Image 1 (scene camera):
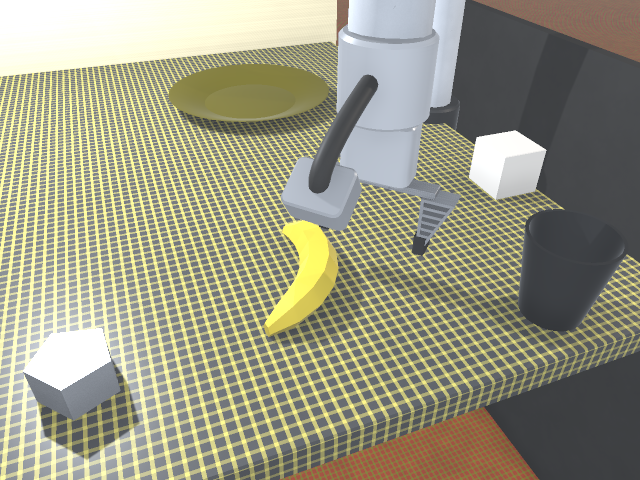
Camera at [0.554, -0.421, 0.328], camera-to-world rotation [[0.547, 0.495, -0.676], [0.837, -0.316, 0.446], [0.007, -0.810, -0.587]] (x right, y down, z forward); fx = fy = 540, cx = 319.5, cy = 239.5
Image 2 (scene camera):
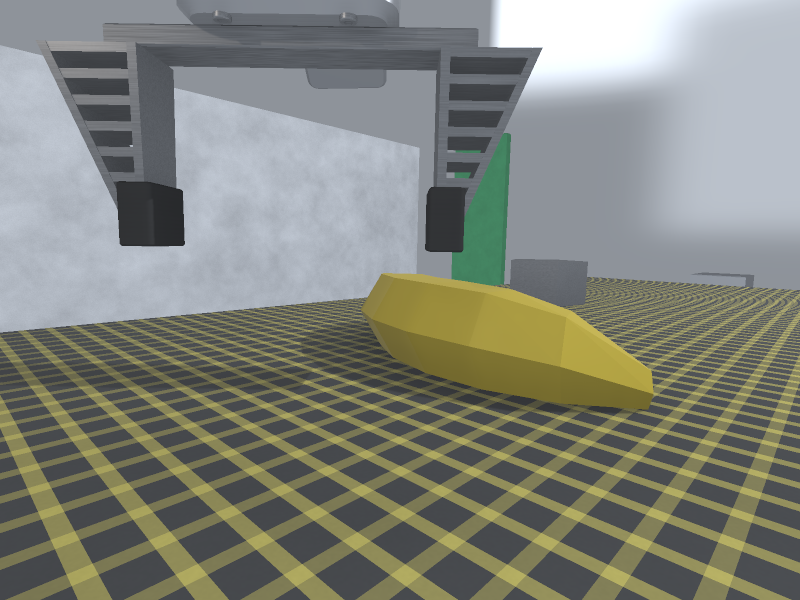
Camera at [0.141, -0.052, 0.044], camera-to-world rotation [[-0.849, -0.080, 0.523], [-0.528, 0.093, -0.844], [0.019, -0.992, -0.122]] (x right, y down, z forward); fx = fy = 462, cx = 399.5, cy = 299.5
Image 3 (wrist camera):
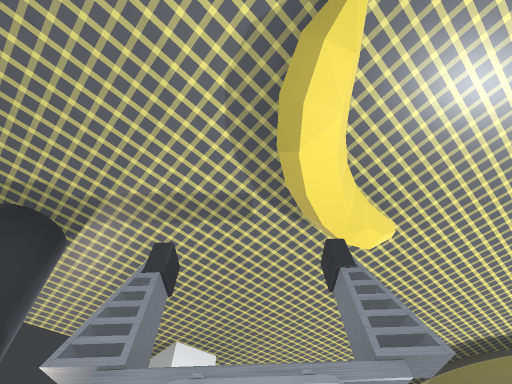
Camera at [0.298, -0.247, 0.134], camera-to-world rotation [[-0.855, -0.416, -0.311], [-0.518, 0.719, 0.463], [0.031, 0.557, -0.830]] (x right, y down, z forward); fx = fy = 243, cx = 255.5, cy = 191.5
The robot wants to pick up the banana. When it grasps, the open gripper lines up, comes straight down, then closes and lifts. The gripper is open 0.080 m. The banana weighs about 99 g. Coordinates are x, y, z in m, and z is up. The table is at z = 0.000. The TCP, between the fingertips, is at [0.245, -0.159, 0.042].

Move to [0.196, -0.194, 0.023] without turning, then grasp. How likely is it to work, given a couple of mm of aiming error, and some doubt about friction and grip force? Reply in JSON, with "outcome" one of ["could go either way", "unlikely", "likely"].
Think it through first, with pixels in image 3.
Open fingertips: [282, 222] and [412, 220]
Their height above the table: 0.023 m
Way in: clear.
The fingers overlap it by 0.008 m from their tips.
They meet a corner or a slope.
That's too steep for friction to hold.
Answer: {"outcome": "unlikely"}

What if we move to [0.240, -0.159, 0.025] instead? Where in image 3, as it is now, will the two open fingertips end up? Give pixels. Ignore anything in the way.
[192, 236] and [322, 233]

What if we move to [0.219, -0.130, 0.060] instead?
[195, 324] and [333, 320]

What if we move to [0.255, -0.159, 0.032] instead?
[164, 236] and [304, 233]
